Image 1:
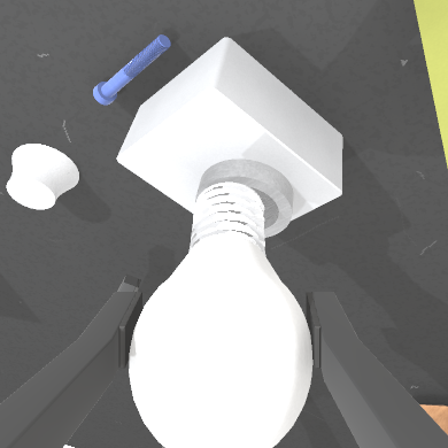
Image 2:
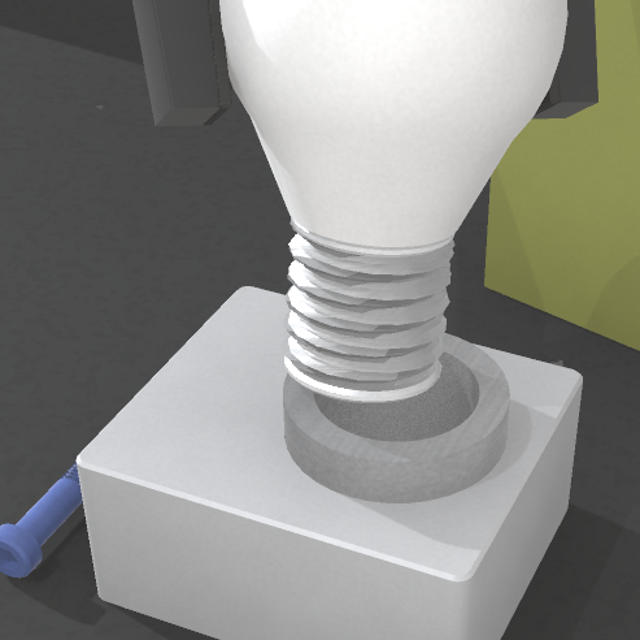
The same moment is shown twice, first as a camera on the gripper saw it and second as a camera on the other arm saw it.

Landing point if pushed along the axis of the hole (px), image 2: (361, 382)
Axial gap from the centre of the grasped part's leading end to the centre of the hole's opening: 2.4 mm
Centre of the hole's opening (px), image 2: (396, 389)
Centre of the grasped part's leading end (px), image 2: (361, 369)
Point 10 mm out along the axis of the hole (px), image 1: (239, 231)
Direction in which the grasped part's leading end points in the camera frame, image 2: [-0.10, 0.87, 0.49]
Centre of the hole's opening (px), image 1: (243, 209)
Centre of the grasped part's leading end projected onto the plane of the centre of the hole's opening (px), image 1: (230, 201)

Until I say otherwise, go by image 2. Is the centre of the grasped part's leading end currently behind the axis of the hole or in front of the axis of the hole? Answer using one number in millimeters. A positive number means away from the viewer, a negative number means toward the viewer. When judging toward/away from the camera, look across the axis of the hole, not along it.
+1.9
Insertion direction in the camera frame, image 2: [-0.03, 0.77, 0.64]

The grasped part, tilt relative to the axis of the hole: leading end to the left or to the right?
Left

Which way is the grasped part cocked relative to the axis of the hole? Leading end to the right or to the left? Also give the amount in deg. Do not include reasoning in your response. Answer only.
Left, 4°
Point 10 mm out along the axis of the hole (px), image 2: (397, 338)
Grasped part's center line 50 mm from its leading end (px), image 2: (387, 56)

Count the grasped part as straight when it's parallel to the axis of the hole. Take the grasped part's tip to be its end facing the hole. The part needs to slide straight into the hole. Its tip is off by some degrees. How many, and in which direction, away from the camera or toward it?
10 degrees, toward the camera.

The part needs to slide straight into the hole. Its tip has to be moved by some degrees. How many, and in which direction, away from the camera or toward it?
10 degrees, away from the camera.
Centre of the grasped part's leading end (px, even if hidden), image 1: (229, 206)

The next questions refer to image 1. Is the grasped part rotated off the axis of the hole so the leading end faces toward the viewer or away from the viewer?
Away
